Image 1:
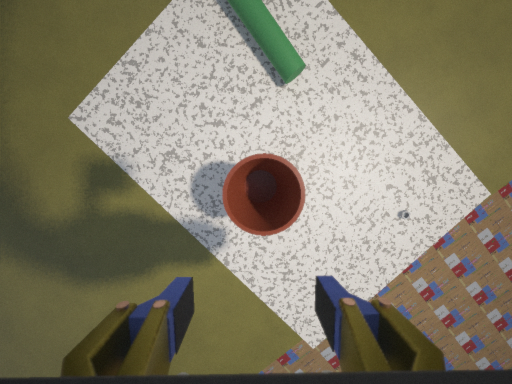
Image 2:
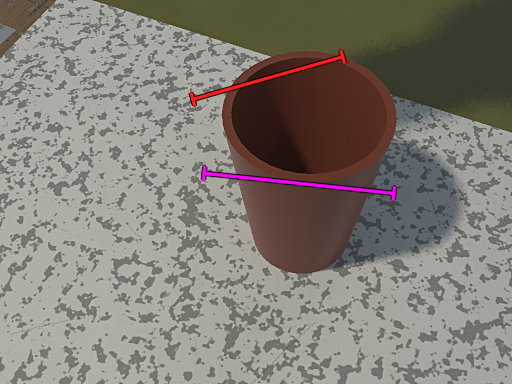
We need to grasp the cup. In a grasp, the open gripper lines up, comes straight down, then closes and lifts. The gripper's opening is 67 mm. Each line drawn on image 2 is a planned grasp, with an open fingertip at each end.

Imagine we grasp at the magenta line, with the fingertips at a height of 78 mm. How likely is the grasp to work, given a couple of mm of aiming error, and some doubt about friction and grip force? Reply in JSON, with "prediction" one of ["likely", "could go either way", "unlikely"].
{"prediction": "unlikely"}
